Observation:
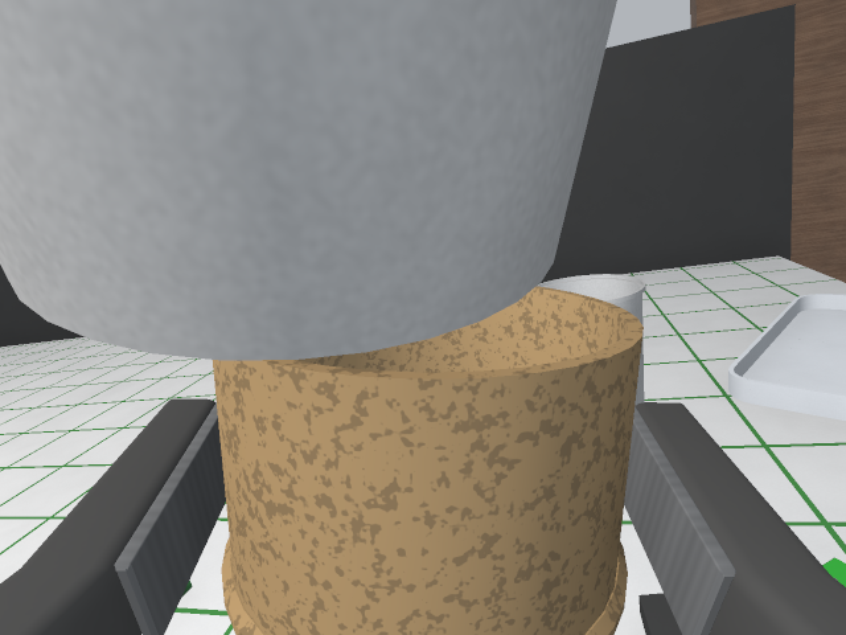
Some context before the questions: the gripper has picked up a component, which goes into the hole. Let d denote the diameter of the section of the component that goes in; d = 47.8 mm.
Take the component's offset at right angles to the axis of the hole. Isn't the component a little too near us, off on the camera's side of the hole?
Yes
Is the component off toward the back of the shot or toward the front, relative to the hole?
Toward the front
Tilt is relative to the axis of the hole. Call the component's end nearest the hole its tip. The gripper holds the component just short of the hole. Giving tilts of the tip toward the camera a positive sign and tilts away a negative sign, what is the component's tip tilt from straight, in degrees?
-18°
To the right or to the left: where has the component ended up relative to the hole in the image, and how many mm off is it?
To the left, 13.6 mm
